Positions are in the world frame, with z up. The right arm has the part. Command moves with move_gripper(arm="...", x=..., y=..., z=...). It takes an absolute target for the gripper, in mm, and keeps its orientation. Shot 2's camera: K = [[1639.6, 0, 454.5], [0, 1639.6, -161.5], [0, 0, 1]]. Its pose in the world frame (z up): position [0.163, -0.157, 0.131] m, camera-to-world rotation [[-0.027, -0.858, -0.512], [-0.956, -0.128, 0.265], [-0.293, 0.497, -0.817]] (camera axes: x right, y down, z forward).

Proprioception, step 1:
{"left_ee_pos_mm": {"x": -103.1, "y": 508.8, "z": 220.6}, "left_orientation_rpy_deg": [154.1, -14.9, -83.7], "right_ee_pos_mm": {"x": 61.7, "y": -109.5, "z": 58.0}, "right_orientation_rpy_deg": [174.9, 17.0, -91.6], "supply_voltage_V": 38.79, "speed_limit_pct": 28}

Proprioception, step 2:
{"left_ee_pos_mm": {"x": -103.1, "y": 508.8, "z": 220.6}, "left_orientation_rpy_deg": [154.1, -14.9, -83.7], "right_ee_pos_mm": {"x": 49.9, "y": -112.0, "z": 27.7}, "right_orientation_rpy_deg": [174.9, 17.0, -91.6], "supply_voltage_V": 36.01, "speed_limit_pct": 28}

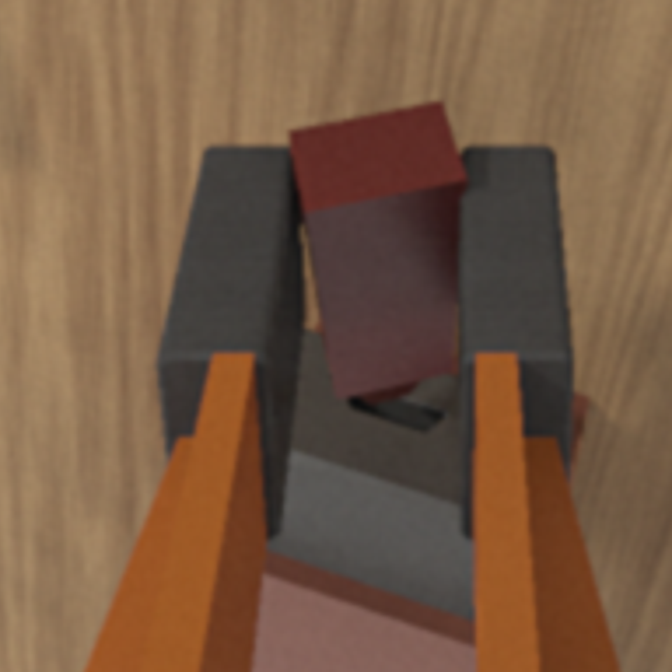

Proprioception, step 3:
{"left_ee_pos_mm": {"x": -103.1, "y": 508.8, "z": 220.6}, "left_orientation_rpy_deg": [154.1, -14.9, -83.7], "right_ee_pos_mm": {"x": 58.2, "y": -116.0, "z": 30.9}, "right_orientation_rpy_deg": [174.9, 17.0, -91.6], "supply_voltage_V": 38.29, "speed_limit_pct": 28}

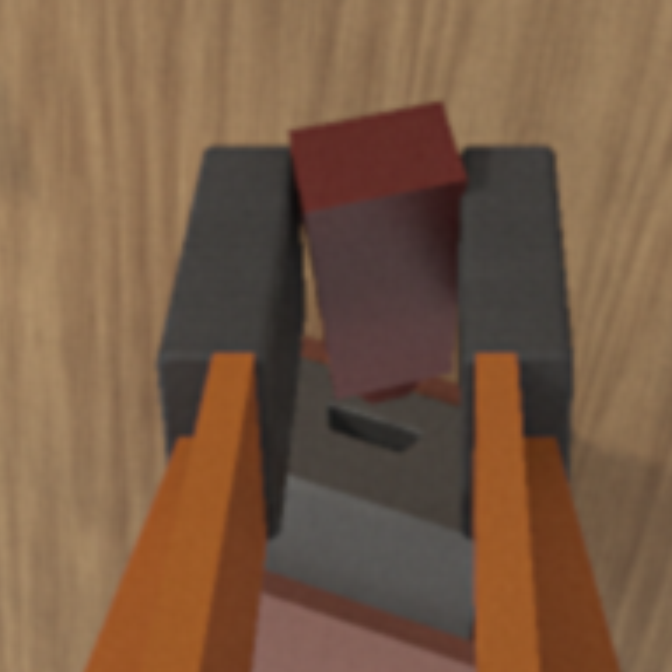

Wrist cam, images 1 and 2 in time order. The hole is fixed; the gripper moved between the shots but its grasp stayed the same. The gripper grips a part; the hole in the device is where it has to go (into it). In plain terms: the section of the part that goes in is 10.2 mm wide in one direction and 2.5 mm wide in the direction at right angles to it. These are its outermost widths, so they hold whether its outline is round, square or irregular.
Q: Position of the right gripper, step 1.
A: {"x": 61.7, "y": -109.5, "z": 58.0}
